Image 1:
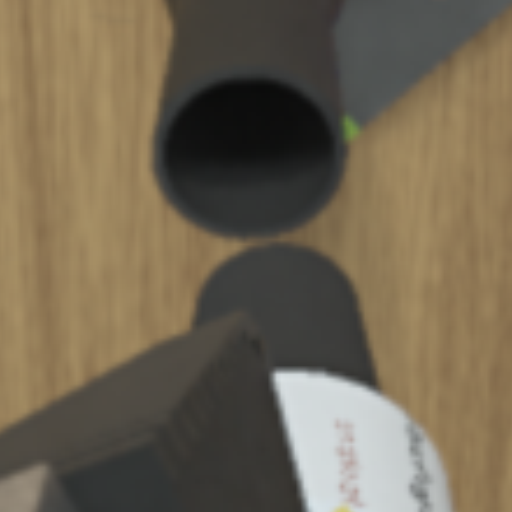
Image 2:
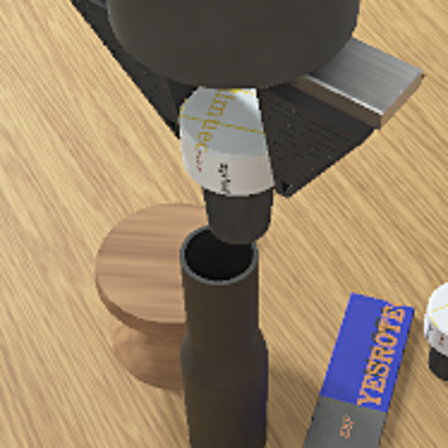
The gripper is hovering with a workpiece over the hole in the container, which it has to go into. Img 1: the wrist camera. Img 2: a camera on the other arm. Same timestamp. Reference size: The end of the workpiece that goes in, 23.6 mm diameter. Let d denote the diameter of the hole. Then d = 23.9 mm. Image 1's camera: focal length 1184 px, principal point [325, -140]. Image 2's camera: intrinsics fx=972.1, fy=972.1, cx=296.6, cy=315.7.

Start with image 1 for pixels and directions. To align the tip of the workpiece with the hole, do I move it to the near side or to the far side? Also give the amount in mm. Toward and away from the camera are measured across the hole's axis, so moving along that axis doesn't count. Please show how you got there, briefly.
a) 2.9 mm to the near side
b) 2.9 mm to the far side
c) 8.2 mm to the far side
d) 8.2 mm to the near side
Image 1: leading end at [277, 314], hole at [249, 154]
Image 2: leading end at [239, 220], hole at [219, 253]
Let g be the gap along the axis, d the offset away from image 1's camera, and s the offset to the right in image 1
s ≈ 3.8 mm
In image 1 it looks 18.7 mm out along the axis: 0.5 g + 0.87 d - 0.02 s = 18.7
In image 2 it looks 10.3 mm out along the axis: 0.63 g - 0.7 d + 0.34 s = 10.3
Solving: g = 23.4 mm, d = 8.2 mm
Final answer: d
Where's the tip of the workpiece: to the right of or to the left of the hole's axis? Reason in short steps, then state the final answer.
Leading end at [277, 314], hole at [249, 154]
Gap along the axis ≈ 23.4 mm
Pushed straight in, it lands at [276, 206]
Its miss has a component of 27.1 px right
Scale that way ≈ 7.21 px/mm
Offset = 27.1 / 7.21 = 3.8 mm
Final answer: right
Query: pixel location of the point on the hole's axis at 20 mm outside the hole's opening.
[247, 239]
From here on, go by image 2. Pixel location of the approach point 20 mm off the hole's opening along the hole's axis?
[217, 215]
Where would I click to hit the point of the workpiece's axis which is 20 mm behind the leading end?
[238, 177]
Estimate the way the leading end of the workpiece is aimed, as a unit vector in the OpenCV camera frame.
[-0.03, 0.58, 0.82]
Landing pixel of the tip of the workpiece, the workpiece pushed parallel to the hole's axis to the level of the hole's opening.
[240, 265]
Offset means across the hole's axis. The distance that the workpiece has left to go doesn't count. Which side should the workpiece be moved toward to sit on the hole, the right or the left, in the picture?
left
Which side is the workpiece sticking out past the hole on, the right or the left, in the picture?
right
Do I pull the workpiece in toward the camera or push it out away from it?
Push it out away from the camera, 5.6 mm.
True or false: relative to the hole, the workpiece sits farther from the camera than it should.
False
